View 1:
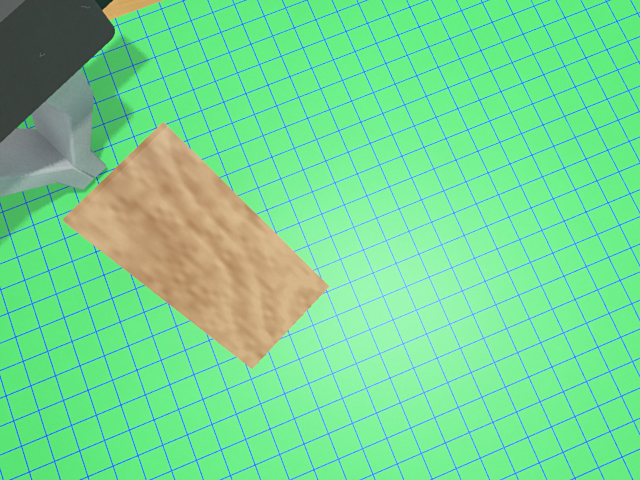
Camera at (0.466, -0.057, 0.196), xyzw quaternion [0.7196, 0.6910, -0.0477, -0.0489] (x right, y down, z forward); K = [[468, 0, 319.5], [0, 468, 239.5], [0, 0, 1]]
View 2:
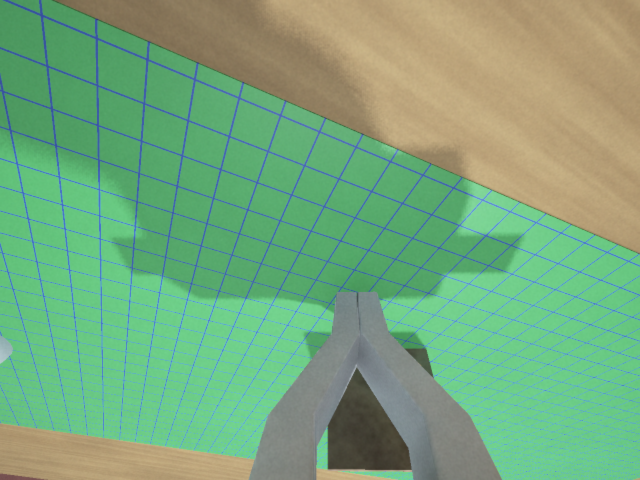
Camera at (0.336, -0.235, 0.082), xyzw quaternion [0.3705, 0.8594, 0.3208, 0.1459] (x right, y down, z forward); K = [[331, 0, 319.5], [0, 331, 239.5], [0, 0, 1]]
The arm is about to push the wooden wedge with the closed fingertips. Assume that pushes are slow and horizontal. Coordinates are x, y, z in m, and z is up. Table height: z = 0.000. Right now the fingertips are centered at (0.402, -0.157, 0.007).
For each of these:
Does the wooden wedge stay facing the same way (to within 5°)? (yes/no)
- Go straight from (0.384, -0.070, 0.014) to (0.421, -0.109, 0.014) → no
